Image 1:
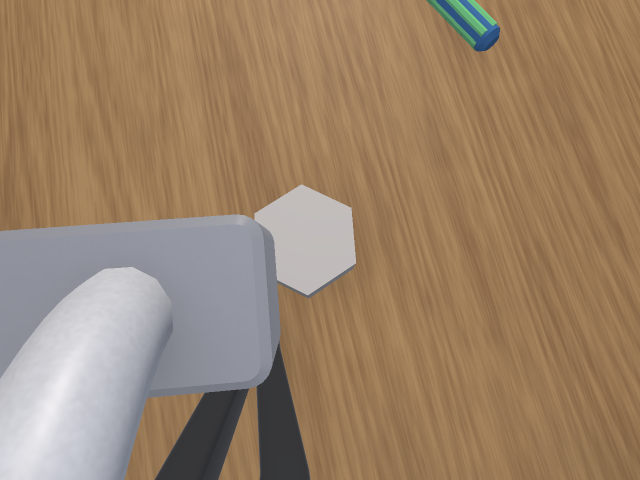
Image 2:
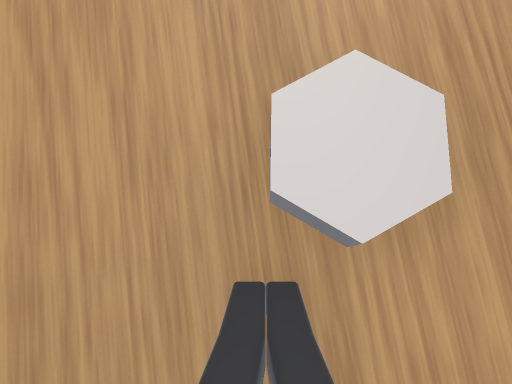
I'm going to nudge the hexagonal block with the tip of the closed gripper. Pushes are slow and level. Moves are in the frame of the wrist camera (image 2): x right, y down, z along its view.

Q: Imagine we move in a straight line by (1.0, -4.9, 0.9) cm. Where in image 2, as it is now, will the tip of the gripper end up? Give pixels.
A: (299, 121)

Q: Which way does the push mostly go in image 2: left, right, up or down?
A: up

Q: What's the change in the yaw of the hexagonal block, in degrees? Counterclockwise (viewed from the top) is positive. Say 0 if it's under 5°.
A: -40
